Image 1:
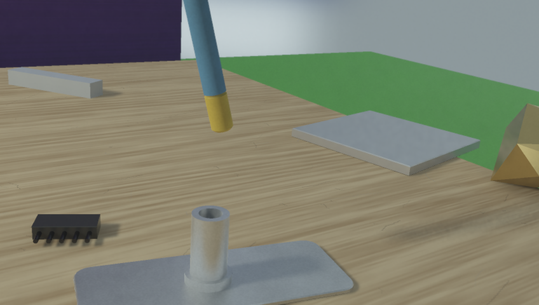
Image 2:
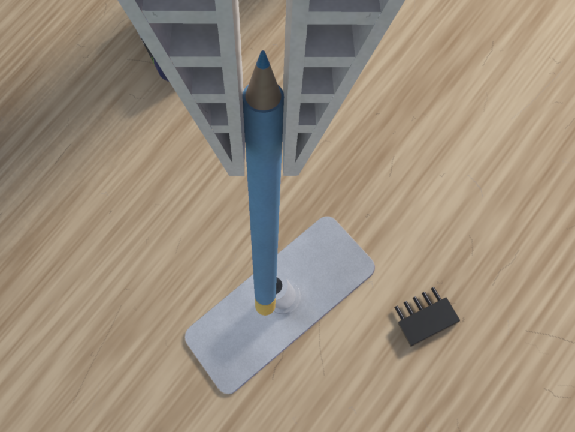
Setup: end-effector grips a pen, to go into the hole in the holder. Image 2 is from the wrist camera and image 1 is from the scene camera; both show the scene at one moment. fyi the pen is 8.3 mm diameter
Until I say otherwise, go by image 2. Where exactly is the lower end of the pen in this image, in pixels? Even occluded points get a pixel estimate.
(265,306)

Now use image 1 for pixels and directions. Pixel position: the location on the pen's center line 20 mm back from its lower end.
(212,78)

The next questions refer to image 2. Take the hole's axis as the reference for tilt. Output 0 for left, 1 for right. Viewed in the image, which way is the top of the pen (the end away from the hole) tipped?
1

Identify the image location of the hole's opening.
(273,285)

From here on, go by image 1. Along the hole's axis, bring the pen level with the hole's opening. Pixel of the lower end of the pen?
(219,197)

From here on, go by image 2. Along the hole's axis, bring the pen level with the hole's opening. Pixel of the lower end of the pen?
(277,316)

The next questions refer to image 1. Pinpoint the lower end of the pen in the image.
(222,129)

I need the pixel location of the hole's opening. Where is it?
(210,213)

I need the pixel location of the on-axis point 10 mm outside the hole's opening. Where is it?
(211,187)

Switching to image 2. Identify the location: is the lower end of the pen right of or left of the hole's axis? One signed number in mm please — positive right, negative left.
2.2

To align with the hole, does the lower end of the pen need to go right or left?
Left

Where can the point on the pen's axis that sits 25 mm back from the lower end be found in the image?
(265,285)

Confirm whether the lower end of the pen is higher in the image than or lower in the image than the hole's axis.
Lower

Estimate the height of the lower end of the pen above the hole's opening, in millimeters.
27.7

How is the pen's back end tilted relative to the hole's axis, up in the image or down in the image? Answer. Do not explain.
Up

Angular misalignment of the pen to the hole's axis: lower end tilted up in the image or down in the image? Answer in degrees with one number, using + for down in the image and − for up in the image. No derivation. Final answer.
8

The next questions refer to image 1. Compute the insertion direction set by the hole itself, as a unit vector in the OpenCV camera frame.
[-0.07, 0.95, 0.32]

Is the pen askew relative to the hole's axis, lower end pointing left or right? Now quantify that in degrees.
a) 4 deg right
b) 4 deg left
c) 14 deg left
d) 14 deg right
d

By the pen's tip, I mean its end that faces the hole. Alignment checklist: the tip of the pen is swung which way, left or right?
right
